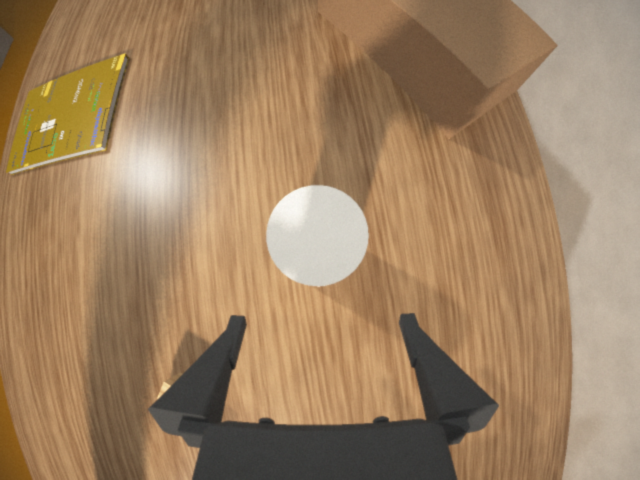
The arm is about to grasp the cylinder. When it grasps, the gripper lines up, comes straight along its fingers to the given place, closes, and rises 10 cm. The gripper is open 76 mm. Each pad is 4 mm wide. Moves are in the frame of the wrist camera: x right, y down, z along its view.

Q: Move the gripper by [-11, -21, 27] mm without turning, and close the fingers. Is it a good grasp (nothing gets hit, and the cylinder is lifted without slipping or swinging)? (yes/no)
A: no
